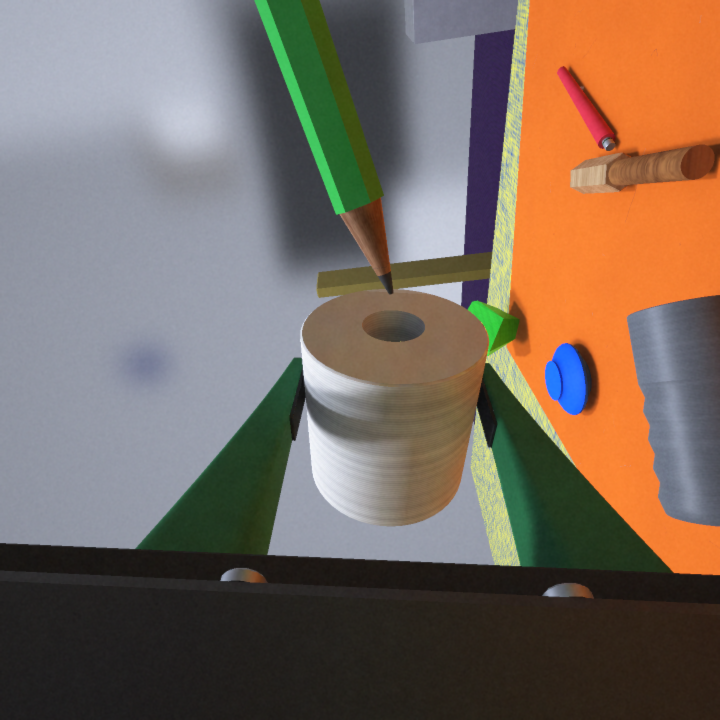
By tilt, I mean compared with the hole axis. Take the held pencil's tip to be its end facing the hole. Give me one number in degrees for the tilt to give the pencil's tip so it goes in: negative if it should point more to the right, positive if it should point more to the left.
+22°
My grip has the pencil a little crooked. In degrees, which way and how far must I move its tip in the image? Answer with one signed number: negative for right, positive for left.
22°
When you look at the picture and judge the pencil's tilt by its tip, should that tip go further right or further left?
The tip should go further left.
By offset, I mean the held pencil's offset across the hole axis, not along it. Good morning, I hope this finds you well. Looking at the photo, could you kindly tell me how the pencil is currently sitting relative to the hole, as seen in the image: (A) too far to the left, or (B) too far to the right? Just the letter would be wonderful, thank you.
A
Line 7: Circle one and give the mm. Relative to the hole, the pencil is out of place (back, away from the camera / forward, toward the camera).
Back, away from the camera, 7.8 mm
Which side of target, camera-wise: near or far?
Far.
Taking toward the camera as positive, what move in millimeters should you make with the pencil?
7.8 mm
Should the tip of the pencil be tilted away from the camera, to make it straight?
Yes
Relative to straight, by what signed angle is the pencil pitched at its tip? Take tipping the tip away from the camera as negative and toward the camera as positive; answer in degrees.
+9°
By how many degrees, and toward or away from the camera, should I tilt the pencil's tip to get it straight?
9 degrees, away from the camera.
